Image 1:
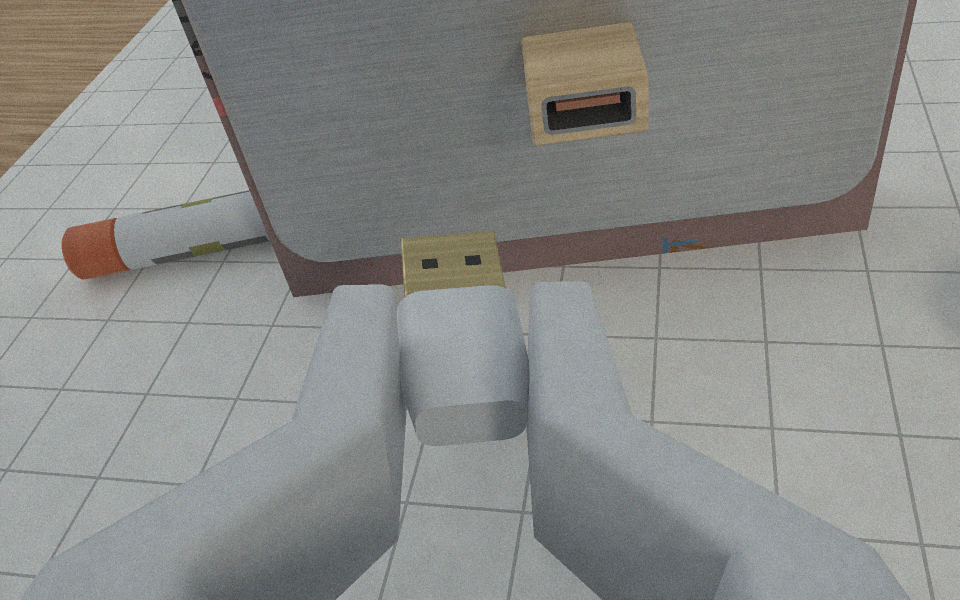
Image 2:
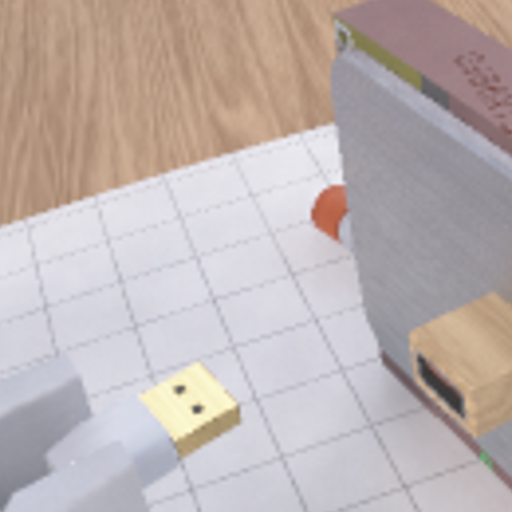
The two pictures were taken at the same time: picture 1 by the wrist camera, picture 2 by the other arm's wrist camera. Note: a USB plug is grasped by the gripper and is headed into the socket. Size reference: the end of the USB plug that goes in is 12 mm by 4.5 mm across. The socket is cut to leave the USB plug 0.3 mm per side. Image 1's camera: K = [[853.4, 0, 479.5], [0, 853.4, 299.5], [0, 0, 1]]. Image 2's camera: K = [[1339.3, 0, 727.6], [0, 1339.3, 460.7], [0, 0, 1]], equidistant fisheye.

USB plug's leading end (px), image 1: (448, 246)
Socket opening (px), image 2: (440, 385)
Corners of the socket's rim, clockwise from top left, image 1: (545, 101), (630, 90), (631, 120), (548, 130)
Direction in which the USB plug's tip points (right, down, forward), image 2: [0.68, -0.50, 0.54]
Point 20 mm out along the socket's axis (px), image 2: (328, 442)
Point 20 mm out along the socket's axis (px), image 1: (605, 190)
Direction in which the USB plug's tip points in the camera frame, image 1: [-0.11, -0.68, 0.73]
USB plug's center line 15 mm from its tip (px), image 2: (140, 438)
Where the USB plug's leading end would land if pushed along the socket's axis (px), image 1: (450, 128)
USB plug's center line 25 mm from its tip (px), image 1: (467, 393)

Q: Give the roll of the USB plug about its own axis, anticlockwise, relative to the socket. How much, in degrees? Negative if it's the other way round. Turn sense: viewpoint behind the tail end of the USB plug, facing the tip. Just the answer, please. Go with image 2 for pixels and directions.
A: -8

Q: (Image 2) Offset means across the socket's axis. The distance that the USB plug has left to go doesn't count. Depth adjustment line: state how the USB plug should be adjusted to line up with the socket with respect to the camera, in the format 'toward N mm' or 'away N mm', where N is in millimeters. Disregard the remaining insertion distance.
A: toward 15.5 mm

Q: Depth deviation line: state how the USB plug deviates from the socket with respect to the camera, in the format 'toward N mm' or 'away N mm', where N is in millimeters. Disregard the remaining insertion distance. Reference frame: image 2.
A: away 15.5 mm

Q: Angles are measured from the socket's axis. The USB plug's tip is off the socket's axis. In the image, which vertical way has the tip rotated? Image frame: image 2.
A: Up
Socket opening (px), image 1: (589, 111)
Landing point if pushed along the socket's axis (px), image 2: (371, 318)
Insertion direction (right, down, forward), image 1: [-0.01, -0.69, 0.72]

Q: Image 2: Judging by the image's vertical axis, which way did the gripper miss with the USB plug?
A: Up

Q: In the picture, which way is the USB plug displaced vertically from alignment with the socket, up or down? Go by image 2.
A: Up
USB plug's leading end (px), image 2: (220, 391)

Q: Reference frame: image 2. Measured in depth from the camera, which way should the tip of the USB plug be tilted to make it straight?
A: Toward the camera

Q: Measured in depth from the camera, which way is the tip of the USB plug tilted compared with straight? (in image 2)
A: Away from the camera

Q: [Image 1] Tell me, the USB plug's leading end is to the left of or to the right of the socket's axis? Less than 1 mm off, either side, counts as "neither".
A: Left

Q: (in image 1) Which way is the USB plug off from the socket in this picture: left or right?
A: left
